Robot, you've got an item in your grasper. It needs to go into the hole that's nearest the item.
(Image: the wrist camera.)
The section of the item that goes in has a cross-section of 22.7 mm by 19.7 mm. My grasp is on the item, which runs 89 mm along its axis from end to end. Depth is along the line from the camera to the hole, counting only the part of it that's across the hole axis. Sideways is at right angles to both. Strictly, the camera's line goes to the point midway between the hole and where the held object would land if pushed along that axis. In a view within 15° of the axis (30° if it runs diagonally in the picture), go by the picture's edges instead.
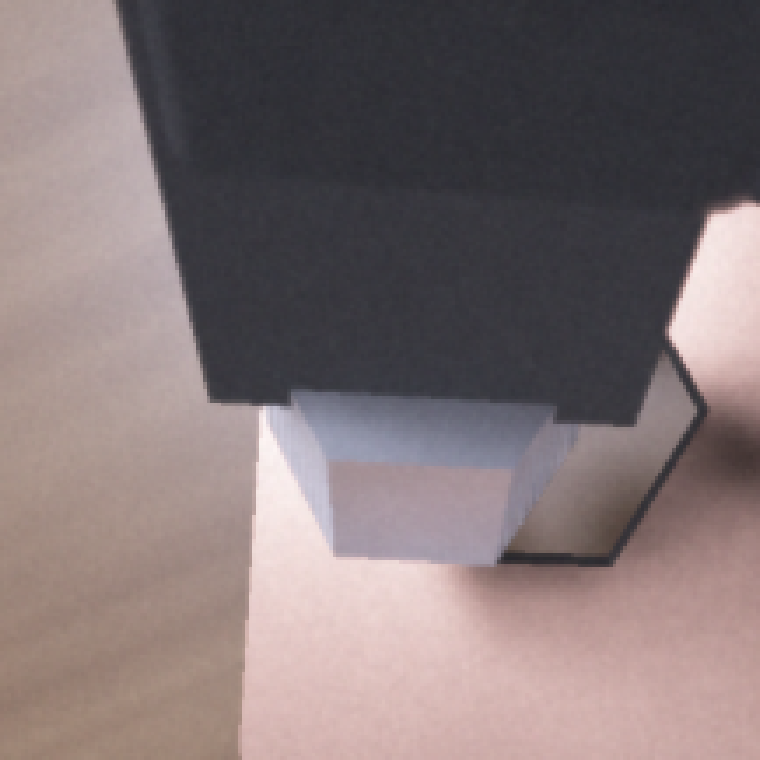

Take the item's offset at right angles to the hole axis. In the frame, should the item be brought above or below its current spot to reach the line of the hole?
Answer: Above
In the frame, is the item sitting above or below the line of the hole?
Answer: Below
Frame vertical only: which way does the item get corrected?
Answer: Toward the top
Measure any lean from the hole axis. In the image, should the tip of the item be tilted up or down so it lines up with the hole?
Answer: up
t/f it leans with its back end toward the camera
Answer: true
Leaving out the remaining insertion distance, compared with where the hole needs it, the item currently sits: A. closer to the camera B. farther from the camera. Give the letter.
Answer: B
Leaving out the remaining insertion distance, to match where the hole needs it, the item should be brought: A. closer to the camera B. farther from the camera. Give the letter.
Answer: A
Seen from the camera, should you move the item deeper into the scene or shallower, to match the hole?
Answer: Shallower
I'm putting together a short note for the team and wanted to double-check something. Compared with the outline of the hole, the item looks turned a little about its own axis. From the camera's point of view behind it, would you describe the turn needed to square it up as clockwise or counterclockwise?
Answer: Clockwise
